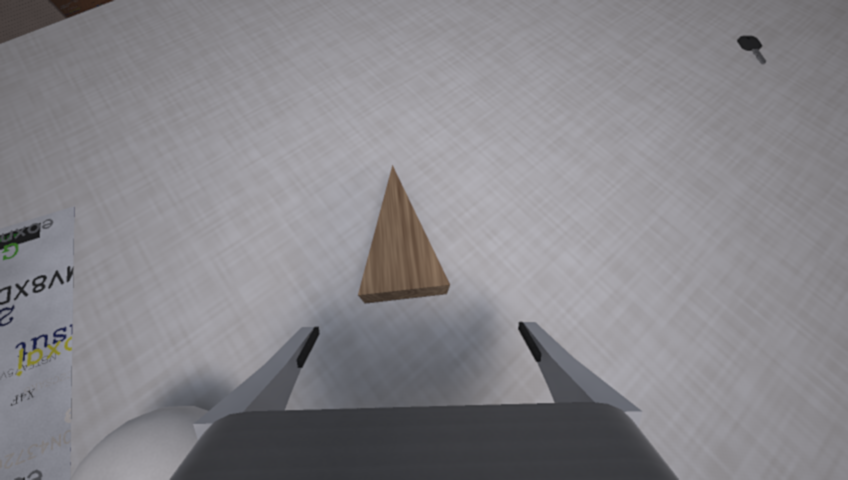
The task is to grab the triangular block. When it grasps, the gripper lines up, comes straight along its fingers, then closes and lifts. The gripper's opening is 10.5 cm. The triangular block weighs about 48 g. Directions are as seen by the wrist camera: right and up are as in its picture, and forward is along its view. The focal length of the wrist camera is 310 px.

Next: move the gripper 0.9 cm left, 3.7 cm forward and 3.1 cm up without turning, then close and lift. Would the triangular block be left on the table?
Yes.

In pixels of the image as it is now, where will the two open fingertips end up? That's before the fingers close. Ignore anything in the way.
[324, 264] and [486, 261]

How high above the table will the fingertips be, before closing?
3.1 cm
